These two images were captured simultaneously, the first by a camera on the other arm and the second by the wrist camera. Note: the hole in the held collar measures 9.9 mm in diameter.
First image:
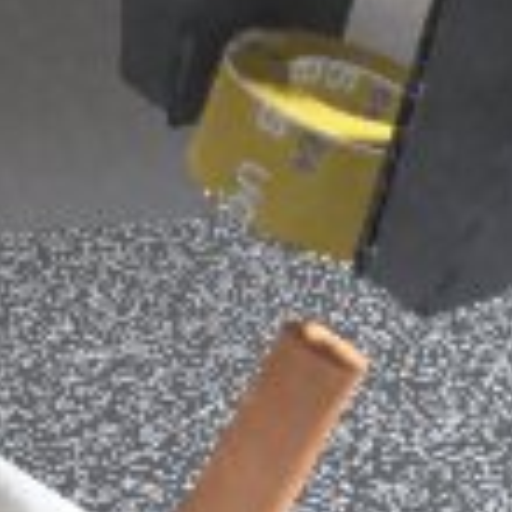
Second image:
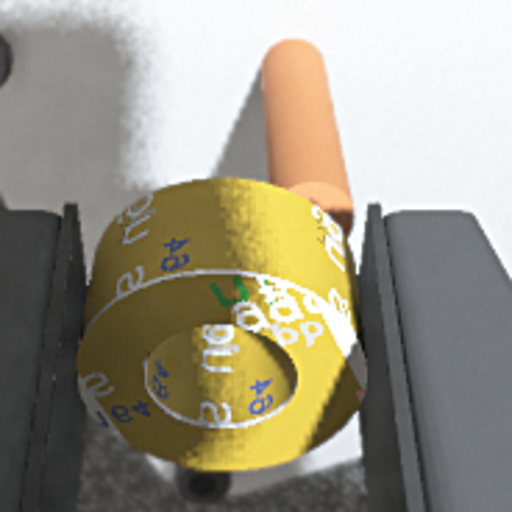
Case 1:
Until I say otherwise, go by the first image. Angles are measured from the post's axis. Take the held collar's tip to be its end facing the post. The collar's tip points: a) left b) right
b

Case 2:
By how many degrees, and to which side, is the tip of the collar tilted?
7° to the right

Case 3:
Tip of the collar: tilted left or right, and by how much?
Right by 7°

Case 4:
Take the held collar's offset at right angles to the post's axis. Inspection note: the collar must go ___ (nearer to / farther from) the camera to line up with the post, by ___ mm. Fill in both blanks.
Nearer to, 4 mm

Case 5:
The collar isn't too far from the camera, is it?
Yes, it is.

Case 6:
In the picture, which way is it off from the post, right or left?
left

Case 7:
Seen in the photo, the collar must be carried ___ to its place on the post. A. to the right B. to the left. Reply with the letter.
A

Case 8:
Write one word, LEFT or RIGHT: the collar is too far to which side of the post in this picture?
LEFT

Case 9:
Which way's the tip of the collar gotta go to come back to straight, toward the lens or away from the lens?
Toward

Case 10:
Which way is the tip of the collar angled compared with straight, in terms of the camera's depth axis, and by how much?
Away from the camera, 9°
